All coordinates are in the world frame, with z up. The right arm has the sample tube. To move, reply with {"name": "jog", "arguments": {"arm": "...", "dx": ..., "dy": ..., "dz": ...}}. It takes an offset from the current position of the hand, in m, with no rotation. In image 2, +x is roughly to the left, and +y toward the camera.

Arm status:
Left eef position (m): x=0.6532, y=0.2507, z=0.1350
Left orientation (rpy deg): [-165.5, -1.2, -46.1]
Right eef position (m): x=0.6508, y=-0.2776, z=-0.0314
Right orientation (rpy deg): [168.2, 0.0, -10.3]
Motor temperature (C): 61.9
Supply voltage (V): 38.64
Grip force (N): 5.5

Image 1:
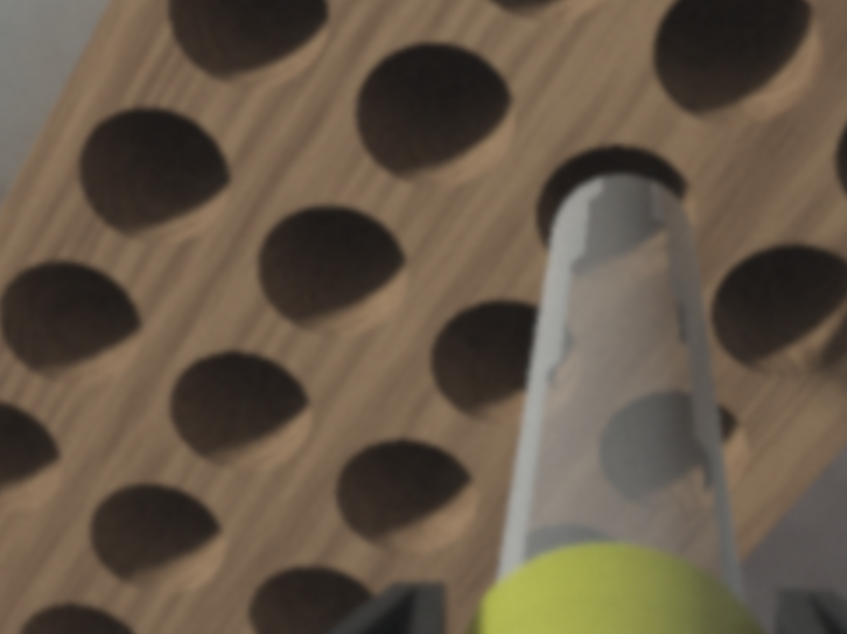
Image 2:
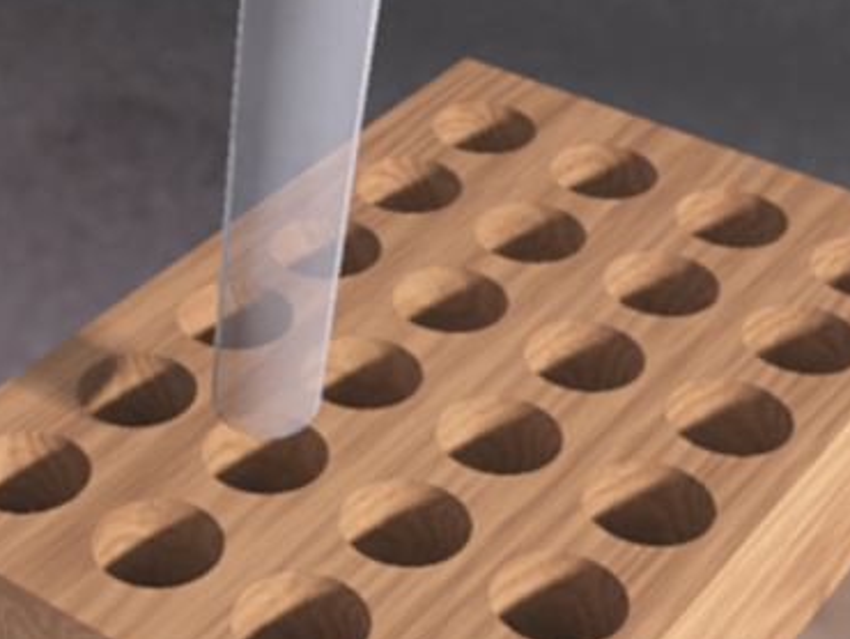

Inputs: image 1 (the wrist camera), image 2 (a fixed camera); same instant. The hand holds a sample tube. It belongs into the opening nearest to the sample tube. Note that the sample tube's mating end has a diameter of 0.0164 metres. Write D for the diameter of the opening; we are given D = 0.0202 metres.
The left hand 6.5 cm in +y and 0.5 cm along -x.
{"name": "jog", "arguments": {"arm": "left", "dx": -0.0050, "dy": 0.0650, "dz": 0.0000}}
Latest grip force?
5.5 N
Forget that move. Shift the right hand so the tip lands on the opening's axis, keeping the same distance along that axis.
{"name": "jog", "arguments": {"arm": "right", "dx": -0.0008, "dy": -0.0043, "dz": 0.0000}}
